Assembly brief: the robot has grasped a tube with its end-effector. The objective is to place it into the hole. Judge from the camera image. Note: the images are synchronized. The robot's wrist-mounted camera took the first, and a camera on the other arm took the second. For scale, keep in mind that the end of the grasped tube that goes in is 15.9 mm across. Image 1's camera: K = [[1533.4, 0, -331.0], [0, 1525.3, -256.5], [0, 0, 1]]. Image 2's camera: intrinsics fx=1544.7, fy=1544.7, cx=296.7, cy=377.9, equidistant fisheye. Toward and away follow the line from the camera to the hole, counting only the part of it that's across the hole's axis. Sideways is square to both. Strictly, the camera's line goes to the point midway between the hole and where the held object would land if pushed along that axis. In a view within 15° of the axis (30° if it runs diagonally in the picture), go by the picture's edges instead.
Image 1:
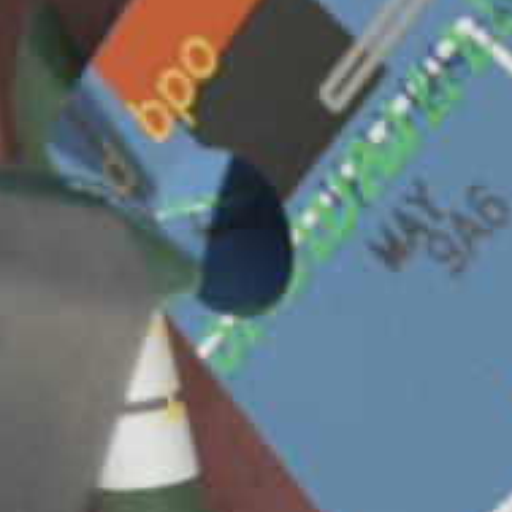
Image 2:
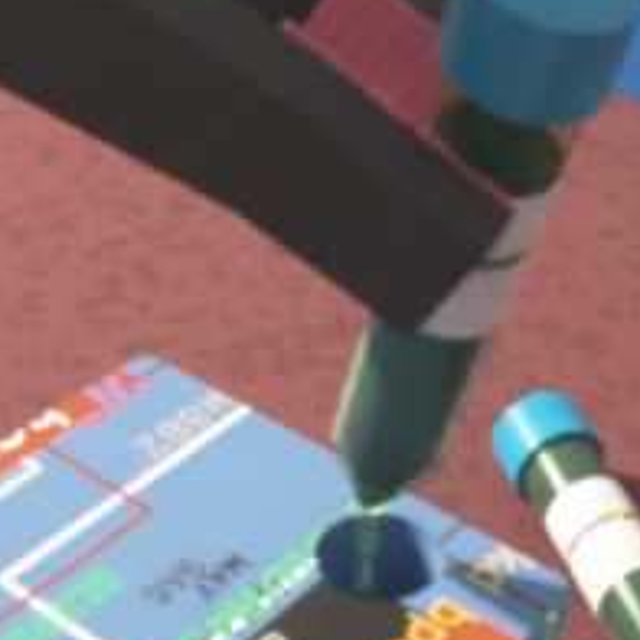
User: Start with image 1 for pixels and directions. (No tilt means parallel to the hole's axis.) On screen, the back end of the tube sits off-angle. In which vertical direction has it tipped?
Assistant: Up

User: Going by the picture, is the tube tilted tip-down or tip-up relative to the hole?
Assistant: tip-down
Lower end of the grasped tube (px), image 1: (189, 276)
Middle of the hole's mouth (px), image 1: (223, 232)
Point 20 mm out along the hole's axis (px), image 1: (102, 259)
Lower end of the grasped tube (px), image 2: (368, 499)
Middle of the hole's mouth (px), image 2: (378, 555)
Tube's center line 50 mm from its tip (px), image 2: (449, 274)
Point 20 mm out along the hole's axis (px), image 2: (387, 450)
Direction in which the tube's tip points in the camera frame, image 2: [-0.16, 0.60, 0.79]
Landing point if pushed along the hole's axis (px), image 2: (365, 540)
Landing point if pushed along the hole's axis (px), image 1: (237, 264)
